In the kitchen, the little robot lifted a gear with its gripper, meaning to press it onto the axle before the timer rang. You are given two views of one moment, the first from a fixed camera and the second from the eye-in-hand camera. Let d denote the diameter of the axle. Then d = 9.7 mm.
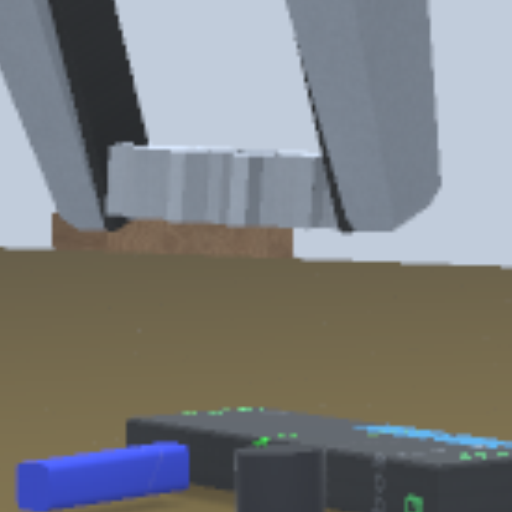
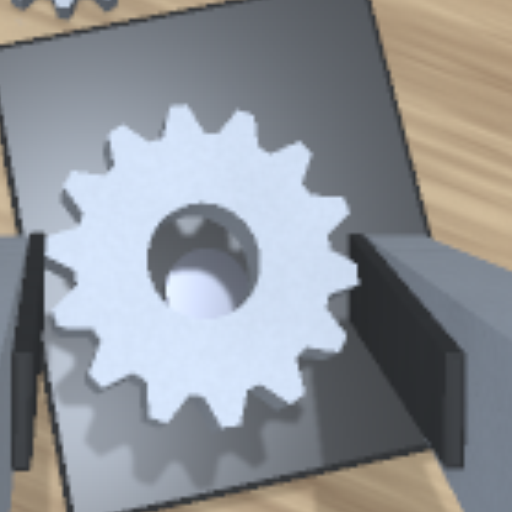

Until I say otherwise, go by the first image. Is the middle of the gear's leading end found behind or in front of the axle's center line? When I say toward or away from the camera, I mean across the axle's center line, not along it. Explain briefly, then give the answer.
Leading end at [249, 220], axle at [278, 449]
Gap along the axis ≈ 24.3 mm
Pushed straight on, it lands at [256, 448]
Its miss has a component of 1.8 px away from the viewer
Scale that way ≈ 0.93 px/mm
Offset = 1.8 / 0.93 = 1.9 mm
Final answer: behind
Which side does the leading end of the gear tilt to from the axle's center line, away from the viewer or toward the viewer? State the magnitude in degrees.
1° toward
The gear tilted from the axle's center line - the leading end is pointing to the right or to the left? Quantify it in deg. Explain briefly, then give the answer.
Leading end at [249, 220]
10 mm back along its center line: [255, 125]
If it were straight, that would be at [246, 125]
The difference has a component of 8.6 px to the right
At about 9.34 px/mm, that's 8.6 / 9.34 = 0.9 mm
Its upper end leans asin(0.9 / 10) = 5° that way, so its leading end points to the left
Final answer: 5° left
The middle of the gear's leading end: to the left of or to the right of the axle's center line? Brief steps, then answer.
Leading end at [249, 220], axle at [278, 449]
Gap along the axis ≈ 24.3 mm
Pushed straight on, it lands at [256, 448]
Its miss has a component of 22.7 px to the left
Scale that way ≈ 9.2 px/mm
Offset = 22.7 / 9.2 = 2.5 mm
Final answer: left
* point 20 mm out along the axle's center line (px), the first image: [273, 261]
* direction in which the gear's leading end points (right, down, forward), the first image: [-0.05, 0.97, 0.23]
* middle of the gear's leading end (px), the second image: [194, 272]
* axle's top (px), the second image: [207, 290]
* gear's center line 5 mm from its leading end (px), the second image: [200, 264]
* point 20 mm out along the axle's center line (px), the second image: [221, 275]
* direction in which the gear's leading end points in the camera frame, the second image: [-0.09, 0.37, 0.92]
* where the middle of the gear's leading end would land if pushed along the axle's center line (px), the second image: [180, 291]
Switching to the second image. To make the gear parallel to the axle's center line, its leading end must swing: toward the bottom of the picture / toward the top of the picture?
up
